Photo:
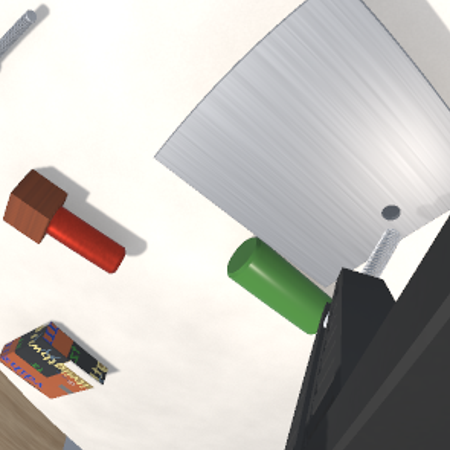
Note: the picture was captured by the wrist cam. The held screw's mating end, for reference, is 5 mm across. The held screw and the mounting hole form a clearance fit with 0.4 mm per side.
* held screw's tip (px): (393, 235)
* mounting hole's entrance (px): (391, 212)
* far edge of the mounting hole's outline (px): (392, 220)
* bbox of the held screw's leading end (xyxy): [385, 228, 401, 241]
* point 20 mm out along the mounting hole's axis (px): (397, 256)
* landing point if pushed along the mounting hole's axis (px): (389, 207)
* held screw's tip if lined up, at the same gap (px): (395, 240)

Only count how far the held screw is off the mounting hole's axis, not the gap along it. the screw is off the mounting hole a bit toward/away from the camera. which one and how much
toward, 2.0 mm

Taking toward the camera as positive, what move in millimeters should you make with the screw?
-2.0 mm

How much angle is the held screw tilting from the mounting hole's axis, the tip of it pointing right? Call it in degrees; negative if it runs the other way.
27

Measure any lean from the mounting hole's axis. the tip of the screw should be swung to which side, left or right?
left
